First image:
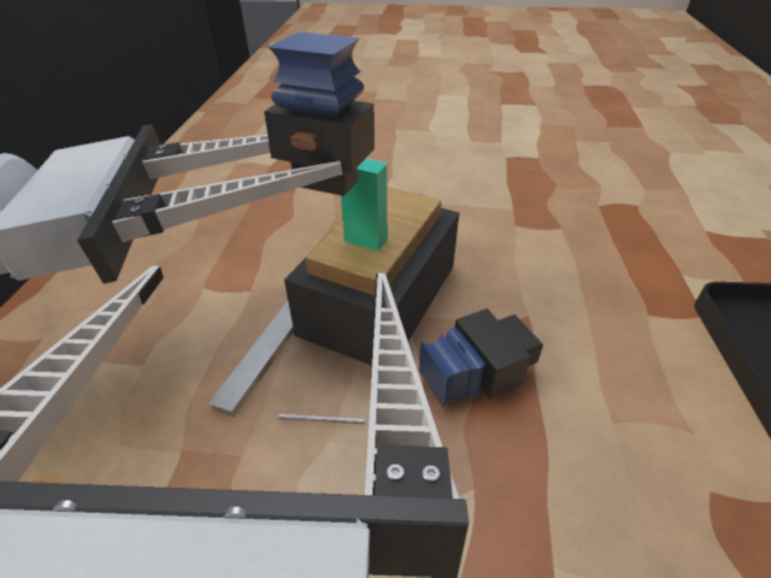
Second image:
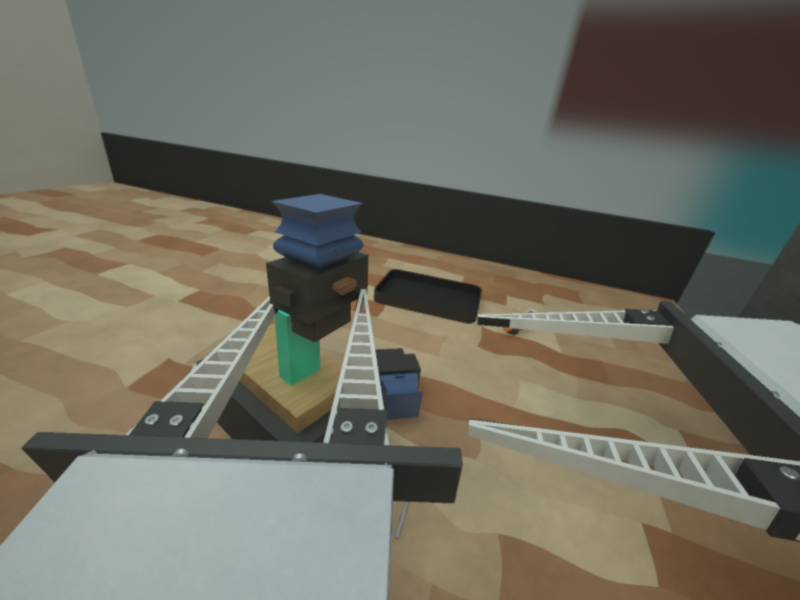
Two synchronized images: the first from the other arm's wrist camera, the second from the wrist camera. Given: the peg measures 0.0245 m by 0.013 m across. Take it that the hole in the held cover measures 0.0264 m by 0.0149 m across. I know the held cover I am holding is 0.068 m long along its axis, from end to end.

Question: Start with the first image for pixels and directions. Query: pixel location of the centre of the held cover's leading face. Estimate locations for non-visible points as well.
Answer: (325, 183)
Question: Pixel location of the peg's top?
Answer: (362, 163)
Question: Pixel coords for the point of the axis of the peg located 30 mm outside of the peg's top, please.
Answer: (360, 111)
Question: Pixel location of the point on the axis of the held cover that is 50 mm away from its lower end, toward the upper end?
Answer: (318, 85)
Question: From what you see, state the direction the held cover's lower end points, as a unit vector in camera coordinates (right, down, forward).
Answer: [0.00, 0.77, 0.64]
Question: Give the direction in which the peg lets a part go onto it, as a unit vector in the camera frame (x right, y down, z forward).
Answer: [0.01, 0.74, 0.67]
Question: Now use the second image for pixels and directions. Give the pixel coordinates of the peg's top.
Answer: (297, 305)
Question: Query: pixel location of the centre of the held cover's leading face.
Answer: (322, 326)
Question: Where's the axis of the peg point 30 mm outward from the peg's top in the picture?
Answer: (295, 260)
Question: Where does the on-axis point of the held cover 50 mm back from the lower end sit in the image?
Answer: (319, 239)
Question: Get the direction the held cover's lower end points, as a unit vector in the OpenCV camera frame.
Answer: [-0.07, 0.89, 0.45]
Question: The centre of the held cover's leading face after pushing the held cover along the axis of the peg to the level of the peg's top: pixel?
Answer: (322, 328)
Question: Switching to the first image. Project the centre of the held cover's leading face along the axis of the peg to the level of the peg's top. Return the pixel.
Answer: (326, 186)
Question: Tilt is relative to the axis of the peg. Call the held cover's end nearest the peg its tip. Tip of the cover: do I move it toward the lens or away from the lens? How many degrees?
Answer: Away from the lens, 2°
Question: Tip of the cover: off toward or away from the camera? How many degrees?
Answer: Toward, 2°
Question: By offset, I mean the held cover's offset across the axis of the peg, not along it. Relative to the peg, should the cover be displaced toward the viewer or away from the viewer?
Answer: Away from the viewer
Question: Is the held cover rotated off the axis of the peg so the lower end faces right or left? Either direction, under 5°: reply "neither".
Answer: neither
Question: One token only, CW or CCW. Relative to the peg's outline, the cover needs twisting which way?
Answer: CW
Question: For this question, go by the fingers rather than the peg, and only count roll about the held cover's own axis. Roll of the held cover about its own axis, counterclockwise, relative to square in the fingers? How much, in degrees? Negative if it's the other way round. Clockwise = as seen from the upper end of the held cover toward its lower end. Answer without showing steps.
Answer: -32
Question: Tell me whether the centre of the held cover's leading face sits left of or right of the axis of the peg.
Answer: Left
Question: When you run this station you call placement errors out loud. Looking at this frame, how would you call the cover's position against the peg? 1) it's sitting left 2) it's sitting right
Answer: 1
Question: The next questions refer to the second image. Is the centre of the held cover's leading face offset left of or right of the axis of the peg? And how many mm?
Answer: Right, 14 mm
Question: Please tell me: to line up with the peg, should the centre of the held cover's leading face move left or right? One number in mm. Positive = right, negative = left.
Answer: -14
